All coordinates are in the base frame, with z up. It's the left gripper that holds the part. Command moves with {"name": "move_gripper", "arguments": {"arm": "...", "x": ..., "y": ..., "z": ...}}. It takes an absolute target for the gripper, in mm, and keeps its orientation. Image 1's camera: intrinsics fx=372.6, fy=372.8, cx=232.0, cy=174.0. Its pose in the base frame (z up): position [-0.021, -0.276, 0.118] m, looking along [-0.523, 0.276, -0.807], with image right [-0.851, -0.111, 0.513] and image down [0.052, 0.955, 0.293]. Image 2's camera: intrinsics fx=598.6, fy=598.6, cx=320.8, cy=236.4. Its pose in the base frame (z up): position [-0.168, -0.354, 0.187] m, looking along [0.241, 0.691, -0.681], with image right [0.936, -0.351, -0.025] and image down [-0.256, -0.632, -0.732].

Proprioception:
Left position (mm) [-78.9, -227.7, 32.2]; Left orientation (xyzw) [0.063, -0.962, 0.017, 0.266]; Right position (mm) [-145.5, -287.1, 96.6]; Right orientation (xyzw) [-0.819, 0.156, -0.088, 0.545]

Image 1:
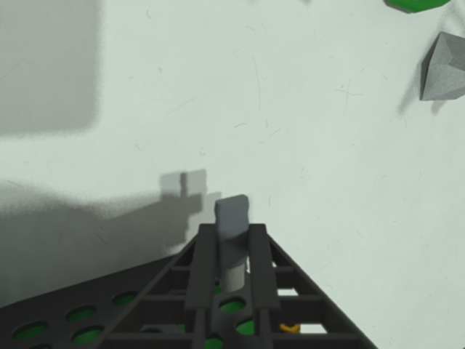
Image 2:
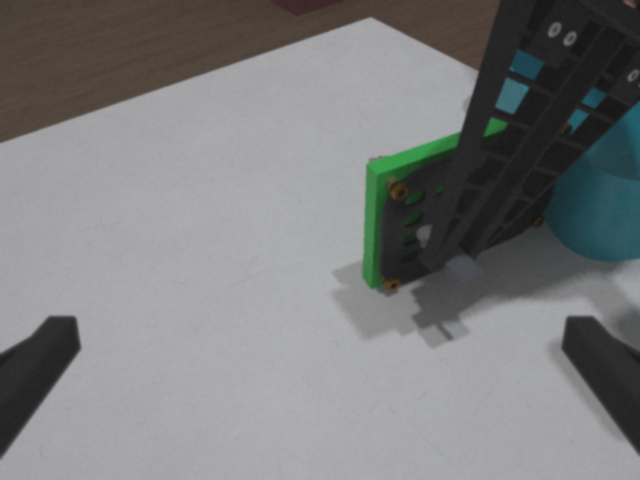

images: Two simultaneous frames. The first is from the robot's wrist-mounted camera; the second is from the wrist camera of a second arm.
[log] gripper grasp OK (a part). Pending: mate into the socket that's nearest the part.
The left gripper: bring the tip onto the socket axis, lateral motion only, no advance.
{"name": "move_gripper", "arguments": {"arm": "left", "x": -78.9, "y": -227.7, "z": 32.4}}
